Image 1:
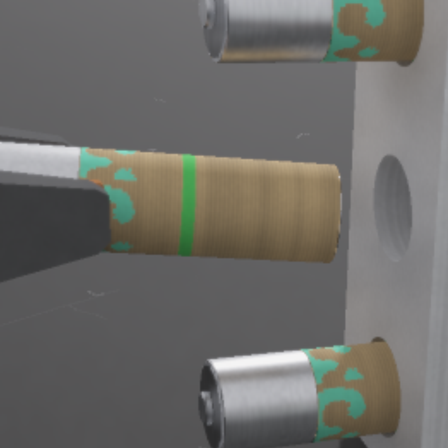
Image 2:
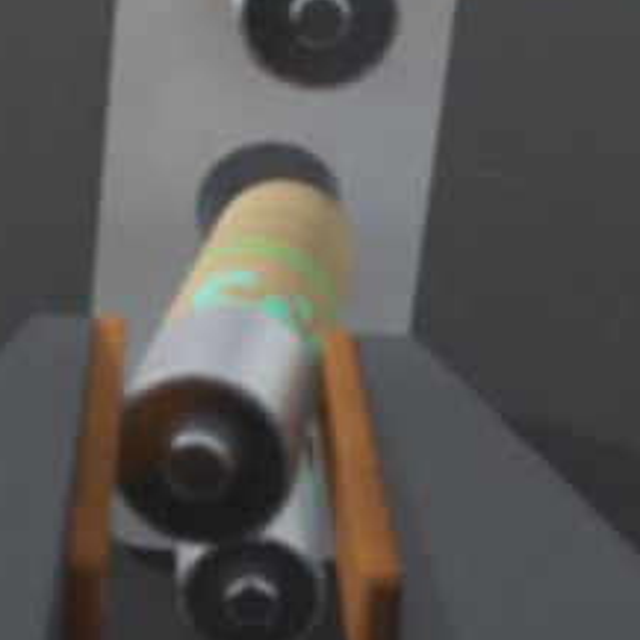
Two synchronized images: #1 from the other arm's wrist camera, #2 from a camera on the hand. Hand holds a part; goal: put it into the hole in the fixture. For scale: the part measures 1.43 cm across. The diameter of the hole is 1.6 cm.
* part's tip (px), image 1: [334, 214]
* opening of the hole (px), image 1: [392, 208]
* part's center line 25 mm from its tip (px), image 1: [157, 204]
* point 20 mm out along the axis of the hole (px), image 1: [261, 216]
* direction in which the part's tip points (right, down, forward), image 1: [0.96, 0.04, 0.28]
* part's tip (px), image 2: [285, 247]
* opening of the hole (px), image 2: [269, 211]
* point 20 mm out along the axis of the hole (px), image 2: [279, 289]
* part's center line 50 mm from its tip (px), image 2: [199, 461]
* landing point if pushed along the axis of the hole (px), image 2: [280, 212]
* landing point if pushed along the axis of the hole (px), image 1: [395, 210]
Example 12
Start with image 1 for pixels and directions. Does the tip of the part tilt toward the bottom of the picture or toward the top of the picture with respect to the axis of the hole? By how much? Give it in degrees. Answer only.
down, 6.8°
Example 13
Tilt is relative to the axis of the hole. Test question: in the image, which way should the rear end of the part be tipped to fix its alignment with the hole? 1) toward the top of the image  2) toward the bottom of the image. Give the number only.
2
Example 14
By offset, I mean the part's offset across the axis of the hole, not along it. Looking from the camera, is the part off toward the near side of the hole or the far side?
Near side
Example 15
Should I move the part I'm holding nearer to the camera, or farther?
I should move it farther.
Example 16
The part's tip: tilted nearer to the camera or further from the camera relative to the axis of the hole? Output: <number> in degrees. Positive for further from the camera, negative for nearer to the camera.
-9.1
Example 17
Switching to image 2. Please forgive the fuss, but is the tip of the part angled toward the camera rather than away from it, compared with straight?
No
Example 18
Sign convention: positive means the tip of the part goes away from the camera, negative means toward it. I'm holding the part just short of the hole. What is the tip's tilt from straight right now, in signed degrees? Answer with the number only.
5.9
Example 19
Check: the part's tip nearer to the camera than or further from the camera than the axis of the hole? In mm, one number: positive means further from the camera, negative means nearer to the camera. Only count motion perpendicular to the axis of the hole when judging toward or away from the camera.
0.2
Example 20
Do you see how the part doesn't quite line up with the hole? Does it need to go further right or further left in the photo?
It needs to go further left.
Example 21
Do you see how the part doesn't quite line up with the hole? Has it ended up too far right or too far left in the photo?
It's ended up too far right.
